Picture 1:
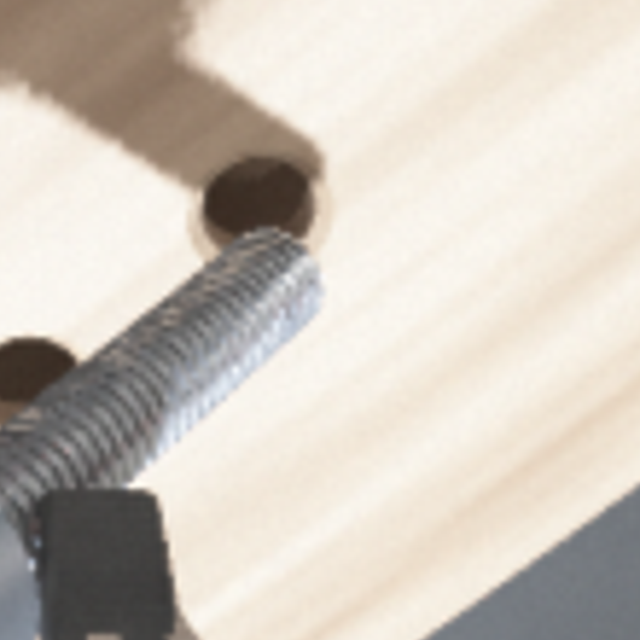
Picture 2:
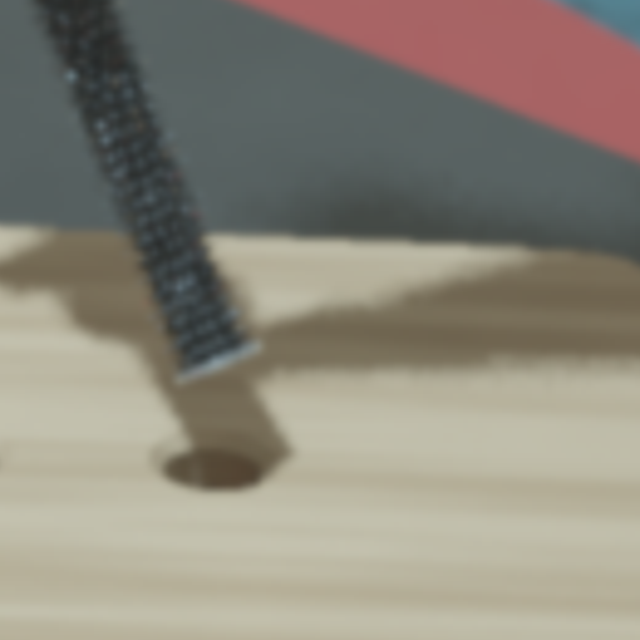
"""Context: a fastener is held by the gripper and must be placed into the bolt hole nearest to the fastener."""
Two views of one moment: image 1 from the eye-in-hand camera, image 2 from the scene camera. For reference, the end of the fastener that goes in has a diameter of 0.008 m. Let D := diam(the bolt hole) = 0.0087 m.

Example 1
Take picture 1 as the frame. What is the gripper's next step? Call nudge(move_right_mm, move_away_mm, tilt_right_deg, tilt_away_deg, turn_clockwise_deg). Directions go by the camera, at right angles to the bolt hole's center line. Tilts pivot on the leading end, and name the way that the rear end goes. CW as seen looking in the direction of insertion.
nudge(0.1, -0.3, 33, 13, 0)
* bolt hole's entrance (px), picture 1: (260, 216)
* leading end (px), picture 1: (277, 278)
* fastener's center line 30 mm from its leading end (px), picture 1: (52, 466)
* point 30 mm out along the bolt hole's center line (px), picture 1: (323, 434)
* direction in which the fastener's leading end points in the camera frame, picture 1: [0.56, -0.25, 0.79]
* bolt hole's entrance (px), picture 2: (213, 460)
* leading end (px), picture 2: (218, 367)
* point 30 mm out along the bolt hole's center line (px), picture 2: (238, 132)
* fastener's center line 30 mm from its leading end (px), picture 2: (83, 26)
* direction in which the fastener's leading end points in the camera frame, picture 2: [0.38, 0.92, 0.14]
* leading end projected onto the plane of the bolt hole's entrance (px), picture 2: (211, 461)
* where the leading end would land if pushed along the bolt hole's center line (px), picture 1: (260, 220)
